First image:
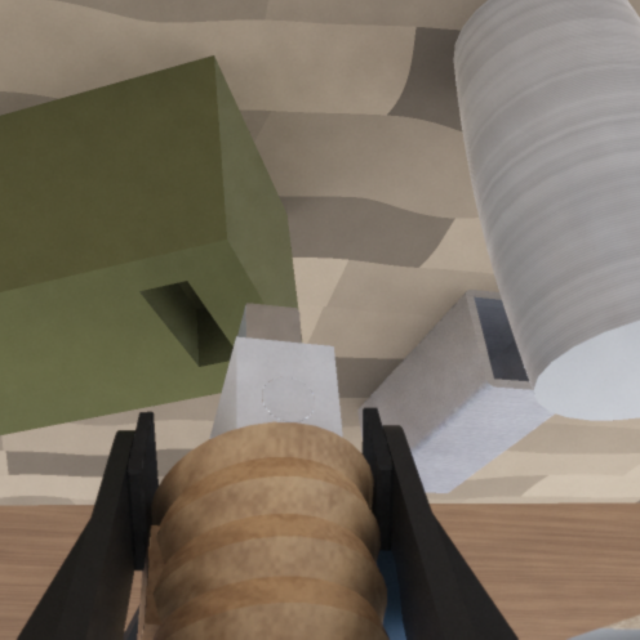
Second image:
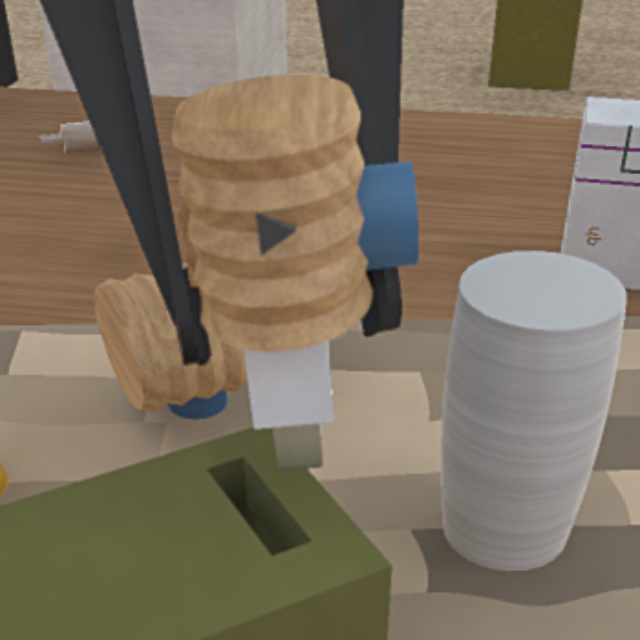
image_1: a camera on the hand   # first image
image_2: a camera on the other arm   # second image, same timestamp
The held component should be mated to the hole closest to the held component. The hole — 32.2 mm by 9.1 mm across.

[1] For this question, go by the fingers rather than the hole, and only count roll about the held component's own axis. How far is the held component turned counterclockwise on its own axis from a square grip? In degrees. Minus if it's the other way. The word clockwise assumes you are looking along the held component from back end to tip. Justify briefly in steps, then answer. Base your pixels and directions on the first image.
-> Across its tip, its midline runs from [231, 357] to [278, 362]
Square in the fingers, that would run from [231, 360] to [279, 359]
So it's rolled about 11° clockwise
Answer: -11

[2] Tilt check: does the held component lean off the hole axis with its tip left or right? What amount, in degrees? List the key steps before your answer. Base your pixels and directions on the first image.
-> Tip at [255, 359]
30 mm back along its center line: [259, 517]
If it were straight, that would be at [269, 528]
The difference has a component of 10.6 px left
At about 6.4 px/mm, that's 10.6 / 6.4 = 1.7 mm
Its back end leans asin(1.7 / 30) = 3° that way, so its tip points right
Answer: 3 deg right

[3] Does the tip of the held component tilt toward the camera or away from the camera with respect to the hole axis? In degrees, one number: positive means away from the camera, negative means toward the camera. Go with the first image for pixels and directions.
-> +9

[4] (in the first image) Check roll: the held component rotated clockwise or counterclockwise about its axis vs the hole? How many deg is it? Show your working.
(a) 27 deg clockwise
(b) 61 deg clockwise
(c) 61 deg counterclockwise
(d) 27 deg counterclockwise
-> Across its tip, its midline runs from [231, 357] to [278, 362]
Matched to the hole, that would run from [232, 364] to [278, 355]
So it's rolled about 27° clockwise
Answer: a

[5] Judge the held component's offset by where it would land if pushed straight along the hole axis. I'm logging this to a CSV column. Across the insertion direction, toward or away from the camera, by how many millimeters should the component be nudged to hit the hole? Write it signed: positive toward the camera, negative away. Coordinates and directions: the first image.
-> -7.0

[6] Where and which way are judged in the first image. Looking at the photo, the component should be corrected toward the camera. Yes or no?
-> No

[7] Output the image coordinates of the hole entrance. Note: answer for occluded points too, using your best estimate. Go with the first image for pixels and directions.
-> [193, 327]

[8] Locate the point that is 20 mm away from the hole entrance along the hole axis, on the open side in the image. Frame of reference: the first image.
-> [197, 425]

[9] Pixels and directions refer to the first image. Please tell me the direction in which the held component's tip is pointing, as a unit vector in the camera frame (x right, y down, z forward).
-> [0.00, -0.73, 0.69]

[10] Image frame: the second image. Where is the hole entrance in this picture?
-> [257, 503]

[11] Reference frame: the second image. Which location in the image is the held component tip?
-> [300, 433]

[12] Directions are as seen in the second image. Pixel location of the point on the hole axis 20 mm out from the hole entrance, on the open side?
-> [253, 425]

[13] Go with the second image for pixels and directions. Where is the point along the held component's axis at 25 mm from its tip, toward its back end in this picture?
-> [288, 320]

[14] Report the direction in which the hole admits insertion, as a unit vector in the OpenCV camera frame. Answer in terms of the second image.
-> [0.01, 0.75, 0.66]

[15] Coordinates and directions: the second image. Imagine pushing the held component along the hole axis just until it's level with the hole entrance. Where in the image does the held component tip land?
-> [301, 476]

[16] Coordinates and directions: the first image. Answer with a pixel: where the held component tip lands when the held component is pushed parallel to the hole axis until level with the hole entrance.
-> [250, 304]
